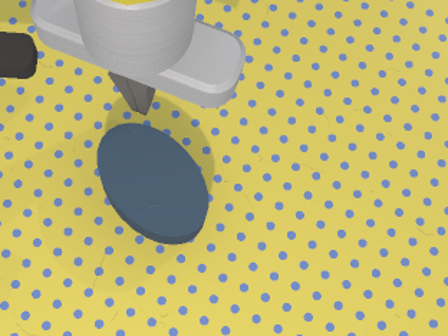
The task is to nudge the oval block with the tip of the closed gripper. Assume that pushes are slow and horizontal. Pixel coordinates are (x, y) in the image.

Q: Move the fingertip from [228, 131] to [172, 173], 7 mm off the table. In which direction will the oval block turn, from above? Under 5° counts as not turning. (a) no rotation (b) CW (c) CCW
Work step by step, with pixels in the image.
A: In the image, it goes mostly left.
The center of mass is at [152, 184].
The push's line passes through the center of mass.
Pushing left, through the center of mass, slides it with almost no turn.
Answer: a
